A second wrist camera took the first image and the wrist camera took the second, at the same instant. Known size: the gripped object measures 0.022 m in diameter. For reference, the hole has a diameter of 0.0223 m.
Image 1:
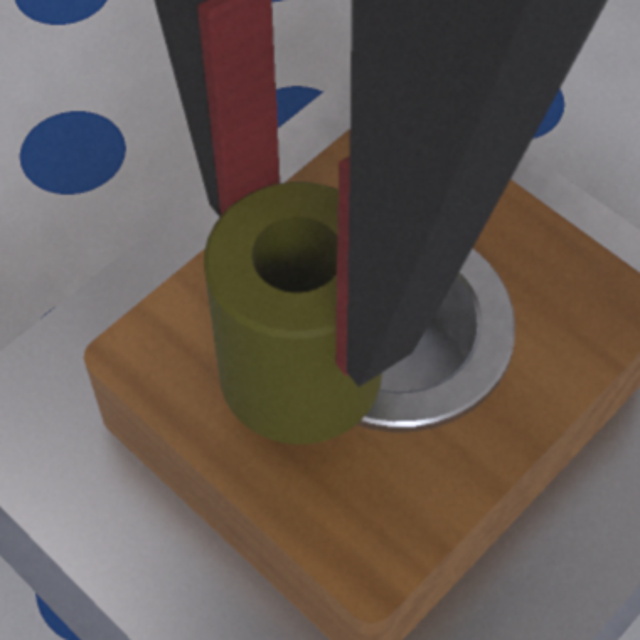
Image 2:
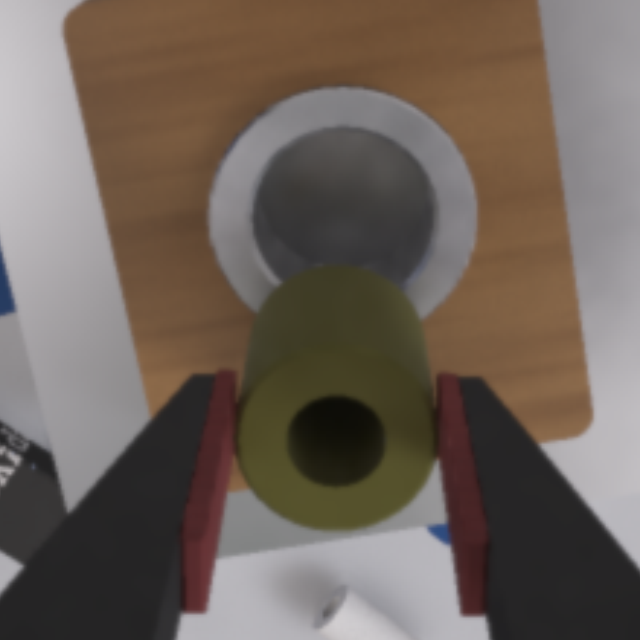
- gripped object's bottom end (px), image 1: (300, 370)
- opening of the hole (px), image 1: (397, 318)
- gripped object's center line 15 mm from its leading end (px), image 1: (299, 313)
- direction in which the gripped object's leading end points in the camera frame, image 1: [-0.01, 0.54, 0.84]
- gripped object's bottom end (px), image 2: (337, 348)
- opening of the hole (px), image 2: (342, 221)
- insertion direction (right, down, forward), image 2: [0.00, -0.30, 0.95]
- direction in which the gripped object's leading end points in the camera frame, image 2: [0.00, -0.30, 0.95]
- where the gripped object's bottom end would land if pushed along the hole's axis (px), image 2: (337, 344)
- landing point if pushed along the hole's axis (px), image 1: (300, 375)

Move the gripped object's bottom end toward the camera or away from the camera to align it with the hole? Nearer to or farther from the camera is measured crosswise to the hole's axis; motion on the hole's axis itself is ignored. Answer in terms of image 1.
away

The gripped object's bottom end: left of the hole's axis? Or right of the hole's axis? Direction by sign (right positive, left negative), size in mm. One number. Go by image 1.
-13

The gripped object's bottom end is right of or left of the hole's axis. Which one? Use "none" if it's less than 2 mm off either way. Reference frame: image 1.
left
